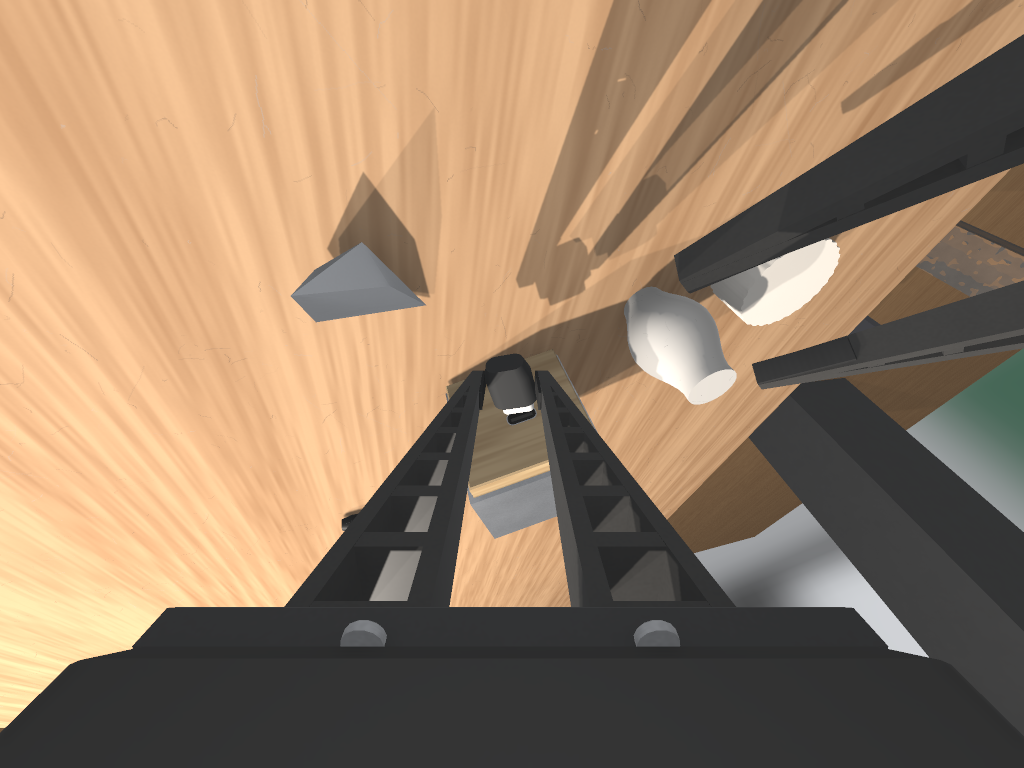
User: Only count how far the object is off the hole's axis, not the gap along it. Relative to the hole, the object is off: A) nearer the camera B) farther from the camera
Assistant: A
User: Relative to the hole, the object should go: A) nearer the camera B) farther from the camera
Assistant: B
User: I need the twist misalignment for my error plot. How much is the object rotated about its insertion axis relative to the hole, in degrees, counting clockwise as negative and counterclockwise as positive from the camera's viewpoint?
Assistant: -15°
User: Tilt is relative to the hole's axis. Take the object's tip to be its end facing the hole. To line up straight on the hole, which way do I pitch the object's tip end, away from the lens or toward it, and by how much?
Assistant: Away from the lens, 6°
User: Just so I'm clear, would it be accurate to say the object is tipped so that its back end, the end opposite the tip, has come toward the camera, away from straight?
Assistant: No
